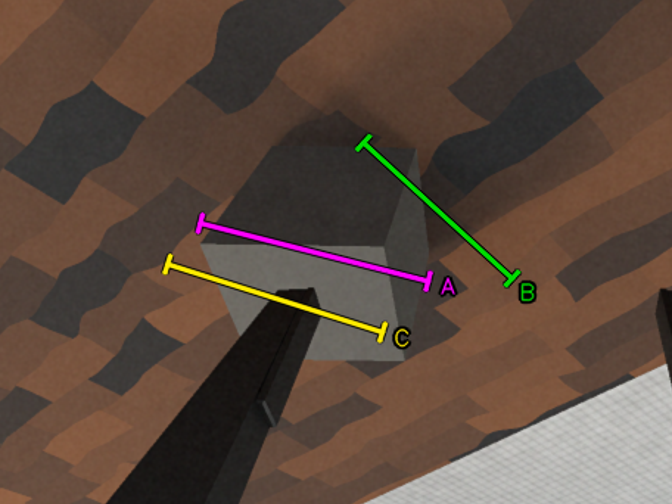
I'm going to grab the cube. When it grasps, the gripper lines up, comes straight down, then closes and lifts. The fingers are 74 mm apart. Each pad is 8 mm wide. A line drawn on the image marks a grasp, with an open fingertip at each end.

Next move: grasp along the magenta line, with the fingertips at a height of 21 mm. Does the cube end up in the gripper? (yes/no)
yes
